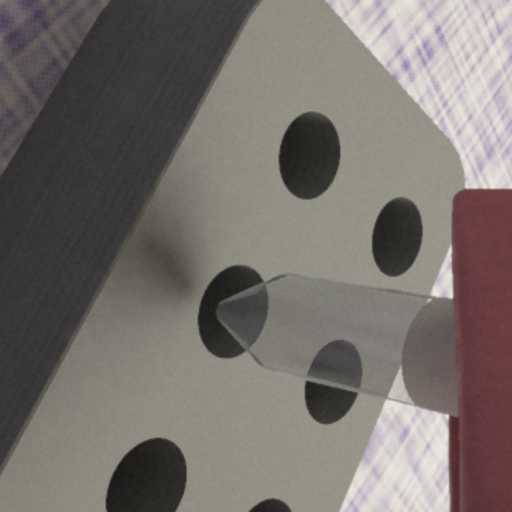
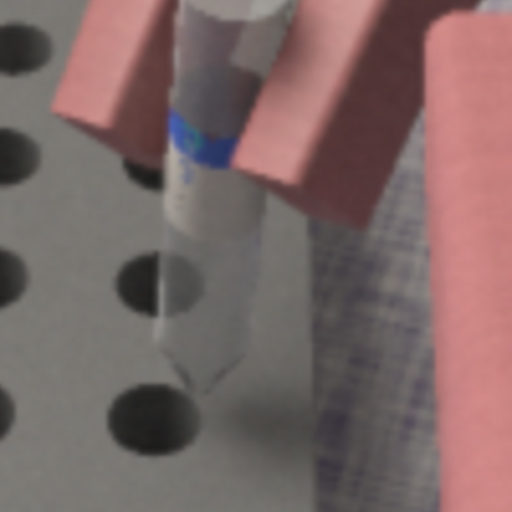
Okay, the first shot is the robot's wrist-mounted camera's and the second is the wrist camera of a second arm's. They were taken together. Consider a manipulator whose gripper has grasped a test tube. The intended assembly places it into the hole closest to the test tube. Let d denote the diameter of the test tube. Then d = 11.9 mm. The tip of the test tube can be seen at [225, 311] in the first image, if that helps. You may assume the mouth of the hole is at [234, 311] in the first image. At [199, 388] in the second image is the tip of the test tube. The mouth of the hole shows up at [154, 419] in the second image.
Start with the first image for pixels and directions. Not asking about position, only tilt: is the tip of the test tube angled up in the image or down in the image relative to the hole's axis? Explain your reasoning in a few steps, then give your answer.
Tip at [225, 311]
30 mm back along its center line: [405, 346]
If it were straight, that would be at [408, 357]
The difference has a component of 9.3 px up in the image
At about 9.25 px/mm, that's 9.3 / 9.25 = 1.0 mm
Its back end leans asin(1.0 / 30) = 2° that way, so its tip points down in the image
Final answer: Down
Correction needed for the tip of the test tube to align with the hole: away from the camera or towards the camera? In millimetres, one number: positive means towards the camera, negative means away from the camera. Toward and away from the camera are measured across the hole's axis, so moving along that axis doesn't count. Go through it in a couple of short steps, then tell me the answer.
The first image: tip at [225, 311], hole at [234, 311]
The second image: tip at [199, 388], hole at [154, 419]
Let g be the gap along the axis, d the offset away from the first image's camera, and s the offset downward in the first image
s ≈ 0.2 mm
In the first image it looks -1.1 mm out along the axis: 0.7 g + 0.72 d = -1.1
In the second image it looks 5.8 mm across the axis (right is positive): -0.97 d - 0.23 s = 5.8
Solving: g = 4.6 mm, d = -6.0 mm
Final answer: -6.0
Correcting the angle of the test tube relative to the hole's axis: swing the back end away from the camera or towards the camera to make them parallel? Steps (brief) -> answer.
Tip at [225, 311]
30 mm back along its center line: [405, 346]
If it were straight, that would be at [408, 357]
The difference has a component of 4.8 px towards the camera
At about 5.46 px/mm, that's 4.8 / 5.46 = 0.9 mm
Its back end leans asin(0.9 / 30) = 2° that way, so its tip points away from the camera
Final answer: Away
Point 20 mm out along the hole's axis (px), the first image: [344, 339]
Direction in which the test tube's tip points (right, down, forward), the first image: [-0.77, -0.03, 0.64]
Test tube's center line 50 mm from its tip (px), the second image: [223, 111]
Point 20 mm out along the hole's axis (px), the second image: [154, 317]
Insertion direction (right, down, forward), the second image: [-0.07, 0.76, 0.65]
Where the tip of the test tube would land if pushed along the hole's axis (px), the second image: [198, 410]
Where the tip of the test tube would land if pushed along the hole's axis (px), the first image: [201, 305]
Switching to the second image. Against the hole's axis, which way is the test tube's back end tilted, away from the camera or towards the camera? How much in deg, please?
Towards, 1 deg
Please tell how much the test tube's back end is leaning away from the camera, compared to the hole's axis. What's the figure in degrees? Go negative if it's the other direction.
-1
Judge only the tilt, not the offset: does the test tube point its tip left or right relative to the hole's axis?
Left
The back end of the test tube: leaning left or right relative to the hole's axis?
Right
